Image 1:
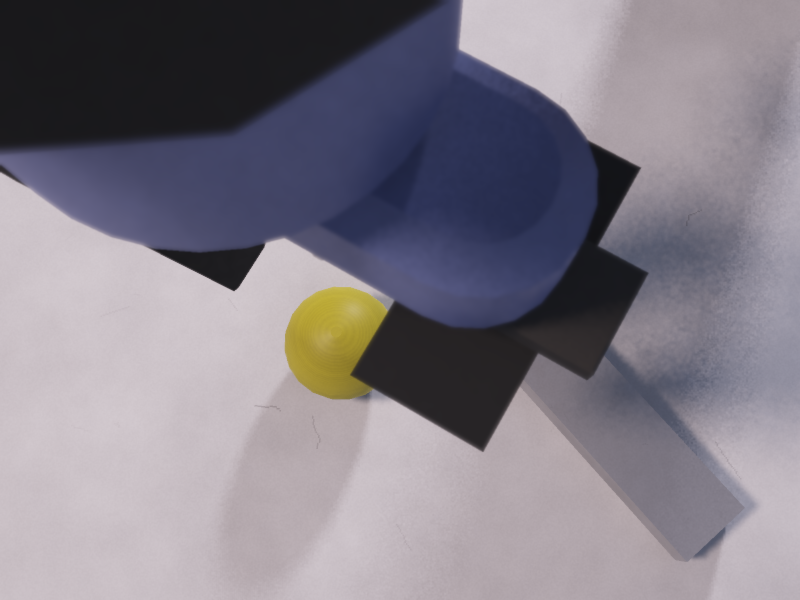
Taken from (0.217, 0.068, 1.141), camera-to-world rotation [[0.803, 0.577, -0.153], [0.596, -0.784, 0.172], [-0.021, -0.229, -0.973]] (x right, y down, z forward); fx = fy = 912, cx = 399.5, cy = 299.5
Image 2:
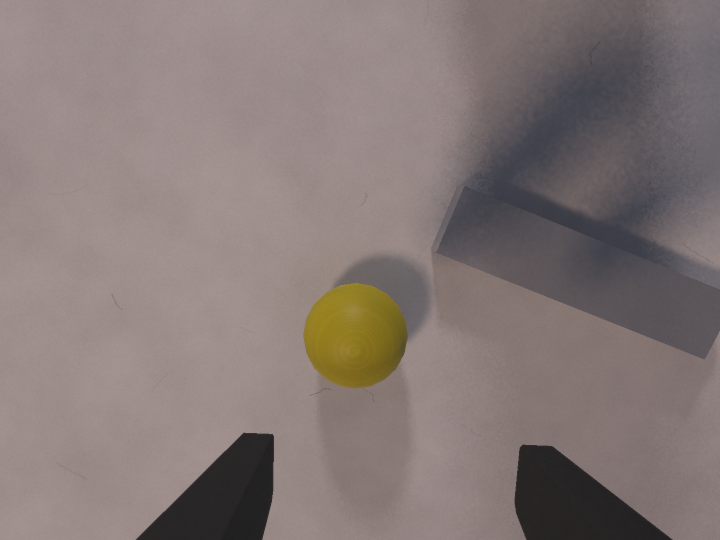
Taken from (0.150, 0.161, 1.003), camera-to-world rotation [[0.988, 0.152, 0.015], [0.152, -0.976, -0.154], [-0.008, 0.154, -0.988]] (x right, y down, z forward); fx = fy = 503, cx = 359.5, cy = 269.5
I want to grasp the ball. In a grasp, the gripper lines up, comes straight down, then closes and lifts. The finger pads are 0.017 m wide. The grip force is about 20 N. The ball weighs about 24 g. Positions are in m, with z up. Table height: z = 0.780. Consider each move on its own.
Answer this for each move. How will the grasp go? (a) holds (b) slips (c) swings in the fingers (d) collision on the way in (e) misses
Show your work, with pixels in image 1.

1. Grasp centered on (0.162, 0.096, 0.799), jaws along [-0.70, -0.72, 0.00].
Open fingertips: (271, 377) and (420, 353)
Their height above the table: 0.019 m
Way in: clear.
The fingers overlap it by 0.024 m from their tips.
Width at the pads: 0.042 m
Once gripped, the pads press on it head-on.
Weight: about 24 g
Center of mass: (341, 343), 0.009 m horizontally from the middle of where it's gripped
The pads can hold that.
Answer: a

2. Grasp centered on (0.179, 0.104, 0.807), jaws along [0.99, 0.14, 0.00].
Open fingertips: (327, 337) and (463, 410)
Their height above the table: 0.027 m
Way in: a finger hits the ball at (325, 326).
Answer: d

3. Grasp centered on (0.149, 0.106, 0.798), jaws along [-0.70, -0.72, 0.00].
Open fingertips: (261, 338) and (408, 314)
Their height above the table: 0.018 m
Way in: clear.
The fingers overlap it by 0.025 m from their tips.
Width at the pads: 0.042 m
Once gripped, the pads press on it head-on.
Weight: about 24 g
Center of mass: (341, 343), 0.007 m horizontally from the middle of where it's gripped
The pads can hold that.
Answer: a

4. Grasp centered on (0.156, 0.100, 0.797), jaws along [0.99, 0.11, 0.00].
Open fingertips: (277, 314) and (404, 387)
Their height above the table: 0.017 m
Way in: clear.
The fingers overlap it by 0.026 m from their tips.
Width at the pads: 0.042 m
Once gripped, the pads press on it head-on.
Weight: about 24 g
Center of mass: (341, 343), 0.002 m horizontally from the middle of where it's gripped
The pads can hold that.
Answer: a

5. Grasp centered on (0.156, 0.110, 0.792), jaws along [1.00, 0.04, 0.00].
Open fingertips: (298, 292) and (418, 372)
Their height above the table: 0.012 m
Way in: clear.
The fingers overlap it by 0.031 m from their tips.
Width at the pads: 0.042 m
Once gripped, the pads press on it head-on.
Weight: about 24 g
Center of mass: (341, 343), 0.008 m horizontally from the middle of where it's gripped
The pads can hold that.
Answer: a
